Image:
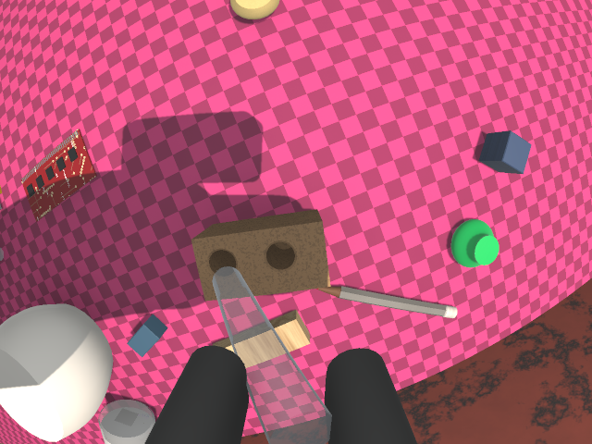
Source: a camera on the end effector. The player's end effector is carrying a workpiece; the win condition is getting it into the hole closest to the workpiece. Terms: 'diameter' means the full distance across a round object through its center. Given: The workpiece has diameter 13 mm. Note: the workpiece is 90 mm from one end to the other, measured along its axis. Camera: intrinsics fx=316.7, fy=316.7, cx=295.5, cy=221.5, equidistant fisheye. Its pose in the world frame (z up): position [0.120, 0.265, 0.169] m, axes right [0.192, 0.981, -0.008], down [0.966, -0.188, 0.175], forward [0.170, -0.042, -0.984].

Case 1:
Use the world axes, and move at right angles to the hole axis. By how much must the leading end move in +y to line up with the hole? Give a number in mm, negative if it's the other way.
-7.7

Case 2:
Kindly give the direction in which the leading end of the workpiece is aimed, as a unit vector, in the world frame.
[-0.06, -0.35, -0.94]

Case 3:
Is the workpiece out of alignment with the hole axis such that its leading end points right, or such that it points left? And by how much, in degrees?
21° left

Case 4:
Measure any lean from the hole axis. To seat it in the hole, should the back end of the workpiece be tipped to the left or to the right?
left

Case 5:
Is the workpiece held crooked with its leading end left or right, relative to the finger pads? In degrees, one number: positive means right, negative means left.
-21

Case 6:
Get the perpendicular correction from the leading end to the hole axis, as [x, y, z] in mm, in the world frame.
[-1.3, -7.7, 0.0]
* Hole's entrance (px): (222, 263)
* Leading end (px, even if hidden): (227, 280)
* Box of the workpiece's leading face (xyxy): [213, 267, 240, 292]
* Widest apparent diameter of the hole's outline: 28 px
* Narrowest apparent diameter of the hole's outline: 26 px
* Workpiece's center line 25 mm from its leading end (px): (237, 303)
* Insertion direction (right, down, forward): [0.01, -0.18, 0.98]
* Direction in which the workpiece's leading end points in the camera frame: [-0.34, -0.16, 0.93]
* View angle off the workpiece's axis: 21°
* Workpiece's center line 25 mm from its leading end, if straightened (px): (212, 304)
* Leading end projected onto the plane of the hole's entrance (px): (237, 263)
